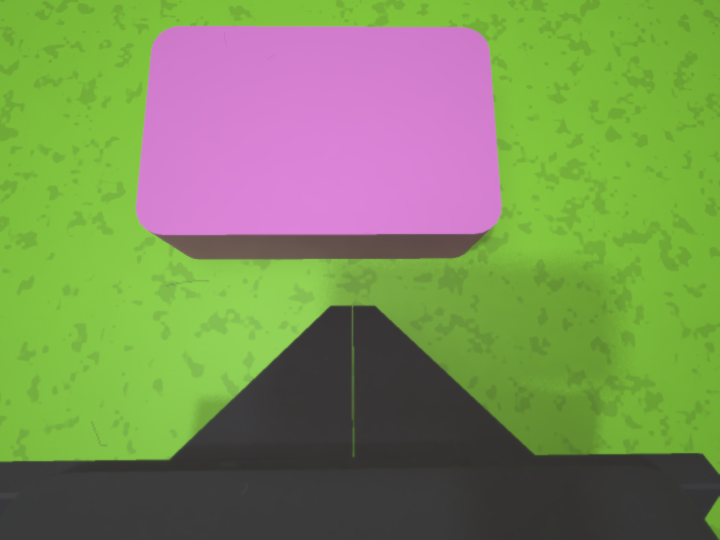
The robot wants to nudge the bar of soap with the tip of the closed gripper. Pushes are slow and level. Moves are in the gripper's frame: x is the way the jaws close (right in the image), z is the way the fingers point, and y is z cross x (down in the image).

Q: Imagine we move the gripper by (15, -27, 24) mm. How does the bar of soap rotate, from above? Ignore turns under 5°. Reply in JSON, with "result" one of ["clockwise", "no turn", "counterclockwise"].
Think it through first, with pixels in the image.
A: The push goes from (352, 323) to (406, 188).
In the image, it goes mostly up.
The center of mass is at (324, 149). Projected to the push's height, it's at (322, 134).
The push's line passes right of the center of mass.
Pushing up, right of the center of mass, turns it counterclockwise.
Answer: {"result": "counterclockwise"}
